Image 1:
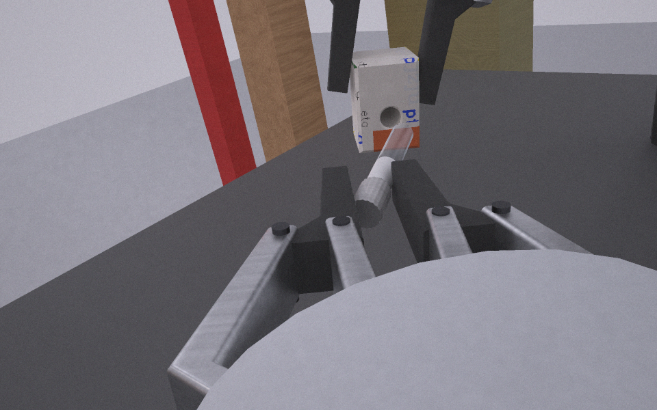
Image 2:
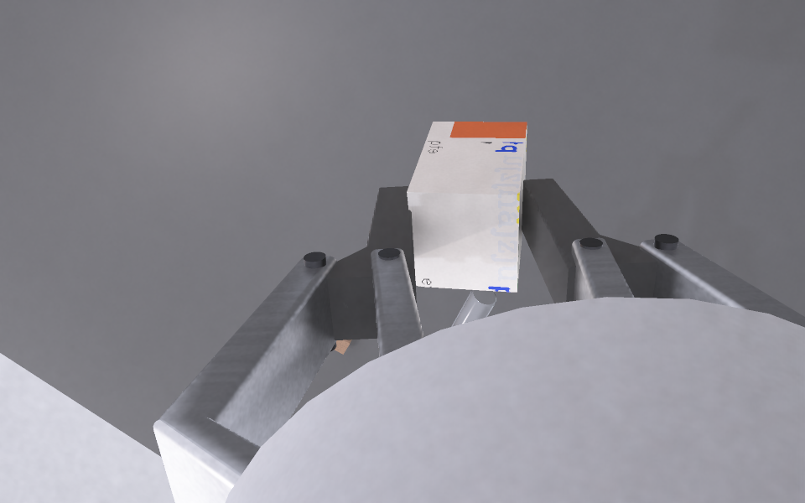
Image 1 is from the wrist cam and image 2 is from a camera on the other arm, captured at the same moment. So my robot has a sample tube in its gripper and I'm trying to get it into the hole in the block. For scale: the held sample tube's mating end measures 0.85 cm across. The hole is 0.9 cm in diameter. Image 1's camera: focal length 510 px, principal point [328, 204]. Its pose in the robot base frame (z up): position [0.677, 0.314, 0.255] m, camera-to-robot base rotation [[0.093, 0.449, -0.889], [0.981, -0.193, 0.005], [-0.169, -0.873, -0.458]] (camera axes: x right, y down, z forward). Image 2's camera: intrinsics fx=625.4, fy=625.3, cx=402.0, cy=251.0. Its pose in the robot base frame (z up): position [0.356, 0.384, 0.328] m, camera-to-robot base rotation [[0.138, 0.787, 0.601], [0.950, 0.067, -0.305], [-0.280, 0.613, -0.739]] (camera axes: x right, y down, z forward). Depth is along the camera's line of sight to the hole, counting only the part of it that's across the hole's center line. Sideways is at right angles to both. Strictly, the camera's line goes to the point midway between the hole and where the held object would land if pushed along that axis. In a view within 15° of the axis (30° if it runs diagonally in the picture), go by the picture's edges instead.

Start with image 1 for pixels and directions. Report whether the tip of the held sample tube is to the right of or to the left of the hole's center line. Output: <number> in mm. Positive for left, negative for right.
-1

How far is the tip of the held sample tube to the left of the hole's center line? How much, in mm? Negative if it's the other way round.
-1

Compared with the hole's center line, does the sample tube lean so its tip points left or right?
Right

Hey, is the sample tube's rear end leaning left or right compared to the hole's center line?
Left
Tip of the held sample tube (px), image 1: [403, 132]
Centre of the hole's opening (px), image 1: [390, 118]
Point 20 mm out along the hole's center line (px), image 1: [398, 132]
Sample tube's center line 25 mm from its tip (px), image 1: [388, 162]
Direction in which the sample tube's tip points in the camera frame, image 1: [0.32, -0.54, 0.78]
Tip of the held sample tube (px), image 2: [484, 294]
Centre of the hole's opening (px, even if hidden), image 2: [478, 240]
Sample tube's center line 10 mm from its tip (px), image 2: [473, 312]
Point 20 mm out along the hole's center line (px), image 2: [479, 292]
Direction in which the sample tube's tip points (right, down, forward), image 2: [0.26, -0.64, -0.72]
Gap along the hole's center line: 21 mm
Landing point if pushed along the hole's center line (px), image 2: [483, 240]
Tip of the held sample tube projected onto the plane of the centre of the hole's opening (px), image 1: [394, 117]
